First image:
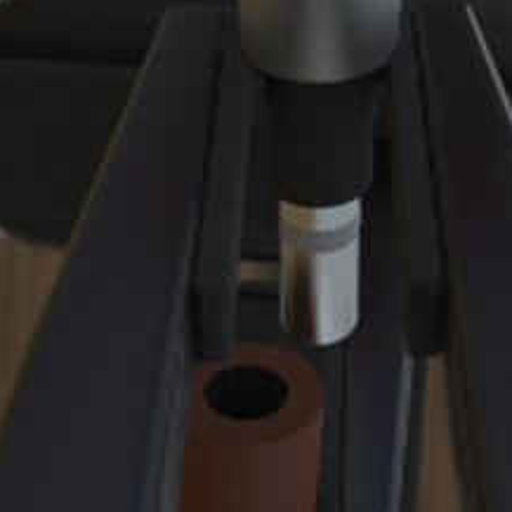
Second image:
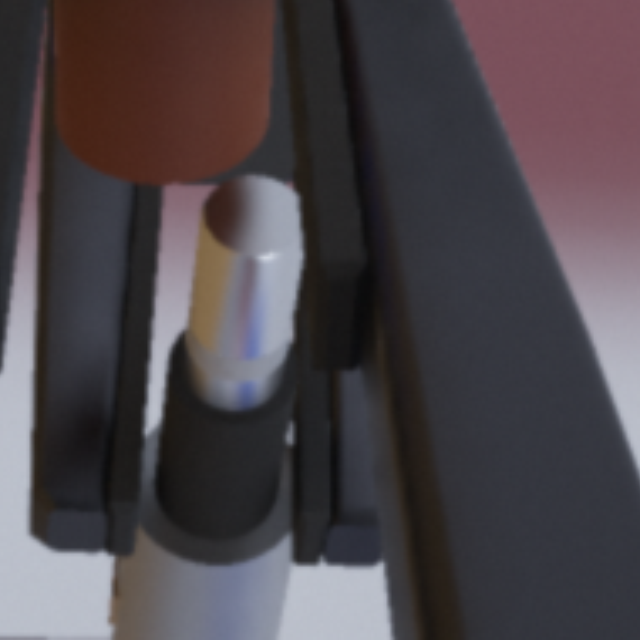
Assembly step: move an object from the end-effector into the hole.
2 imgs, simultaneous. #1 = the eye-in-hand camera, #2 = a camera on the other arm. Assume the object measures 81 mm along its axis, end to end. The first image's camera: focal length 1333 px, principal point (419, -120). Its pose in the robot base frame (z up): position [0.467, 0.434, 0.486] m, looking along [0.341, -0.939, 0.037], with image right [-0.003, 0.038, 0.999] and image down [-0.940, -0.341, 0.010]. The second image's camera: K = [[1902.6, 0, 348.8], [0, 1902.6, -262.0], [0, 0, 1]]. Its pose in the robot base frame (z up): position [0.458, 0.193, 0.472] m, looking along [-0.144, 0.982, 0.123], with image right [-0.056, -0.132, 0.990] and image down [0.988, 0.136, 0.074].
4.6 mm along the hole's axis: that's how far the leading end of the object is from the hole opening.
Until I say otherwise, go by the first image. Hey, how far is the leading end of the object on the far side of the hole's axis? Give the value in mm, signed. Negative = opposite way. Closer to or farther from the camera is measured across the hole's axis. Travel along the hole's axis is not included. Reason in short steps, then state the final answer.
Tip at (319, 318), hole at (246, 391)
Gap along the axis ≈ 4.6 mm
Pushed straight in, it lands at (315, 364)
Its miss has a component of 30.1 px away from the camera
Scale that way ≈ 7.54 px/mm
Offset = 30.1 / 7.54 = 4.0 mm
=> +4.0
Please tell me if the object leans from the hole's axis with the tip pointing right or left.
Right
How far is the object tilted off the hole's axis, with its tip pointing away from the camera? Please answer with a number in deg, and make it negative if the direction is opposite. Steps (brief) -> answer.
If it were straight, the object would be seen about 55° from end-on
It's seen about 49° from end-on
Its back end leans 55 - 49 = 6° toward the camera, so its tip points away from the camera
=> +6
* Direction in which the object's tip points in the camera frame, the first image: [-0.03, 0.92, 0.39]
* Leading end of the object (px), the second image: (254, 215)
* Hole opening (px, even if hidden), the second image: (162, 112)
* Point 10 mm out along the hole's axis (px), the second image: (160, 233)
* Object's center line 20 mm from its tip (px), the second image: (226, 415)
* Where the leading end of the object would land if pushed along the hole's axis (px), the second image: (257, 157)
